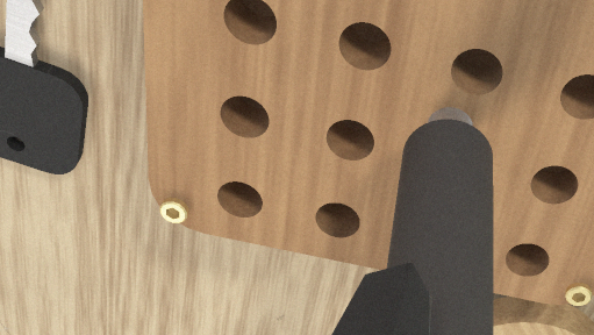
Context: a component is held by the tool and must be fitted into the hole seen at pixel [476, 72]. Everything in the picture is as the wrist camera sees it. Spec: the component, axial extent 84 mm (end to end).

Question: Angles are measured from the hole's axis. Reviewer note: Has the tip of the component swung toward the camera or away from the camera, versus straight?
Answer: The tip has swung 2° away from the camera.

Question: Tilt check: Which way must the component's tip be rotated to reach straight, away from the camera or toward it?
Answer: The tip must be rotated 2° toward the camera.

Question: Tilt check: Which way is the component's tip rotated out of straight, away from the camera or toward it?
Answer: The tip is rotated 2° away from the camera.

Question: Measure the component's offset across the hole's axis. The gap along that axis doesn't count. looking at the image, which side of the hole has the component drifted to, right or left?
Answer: left

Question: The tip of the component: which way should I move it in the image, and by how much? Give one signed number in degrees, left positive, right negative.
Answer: -2°

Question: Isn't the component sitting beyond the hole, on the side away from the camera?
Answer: Yes
